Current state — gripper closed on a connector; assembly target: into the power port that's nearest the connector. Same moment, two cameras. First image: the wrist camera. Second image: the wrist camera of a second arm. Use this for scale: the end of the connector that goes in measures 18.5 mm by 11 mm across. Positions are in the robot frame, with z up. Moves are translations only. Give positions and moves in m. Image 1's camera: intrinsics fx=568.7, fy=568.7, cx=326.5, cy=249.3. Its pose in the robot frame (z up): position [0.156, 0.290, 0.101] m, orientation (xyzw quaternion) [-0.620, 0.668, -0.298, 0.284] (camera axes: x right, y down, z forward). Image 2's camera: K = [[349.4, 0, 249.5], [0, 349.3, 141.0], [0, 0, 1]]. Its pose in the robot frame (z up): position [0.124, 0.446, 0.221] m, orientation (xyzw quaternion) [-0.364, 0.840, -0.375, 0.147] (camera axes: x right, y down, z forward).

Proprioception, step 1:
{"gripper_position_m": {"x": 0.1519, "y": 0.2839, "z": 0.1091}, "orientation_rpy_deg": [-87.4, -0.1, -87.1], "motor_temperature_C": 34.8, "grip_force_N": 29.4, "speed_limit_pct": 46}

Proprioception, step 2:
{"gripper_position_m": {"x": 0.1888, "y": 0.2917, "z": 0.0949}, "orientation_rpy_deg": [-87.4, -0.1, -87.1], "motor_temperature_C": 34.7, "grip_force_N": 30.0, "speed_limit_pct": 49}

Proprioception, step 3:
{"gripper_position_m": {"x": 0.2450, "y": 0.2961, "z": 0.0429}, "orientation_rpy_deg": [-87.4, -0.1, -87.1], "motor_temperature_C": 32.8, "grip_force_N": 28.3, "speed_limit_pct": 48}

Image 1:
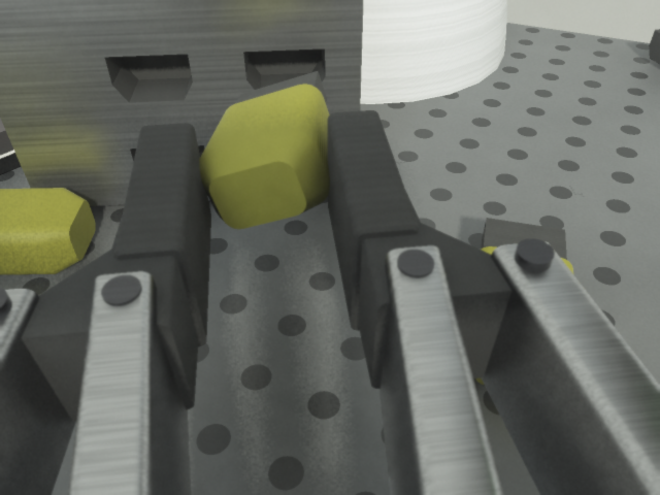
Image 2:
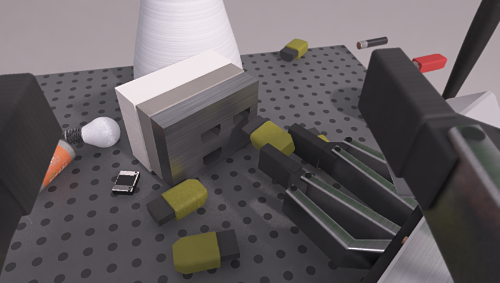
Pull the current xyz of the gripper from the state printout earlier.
{"x": 0.2450, "y": 0.2961, "z": 0.0429}
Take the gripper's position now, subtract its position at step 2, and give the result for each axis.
{"x": 0.0562, "y": 0.0044, "z": -0.0520}
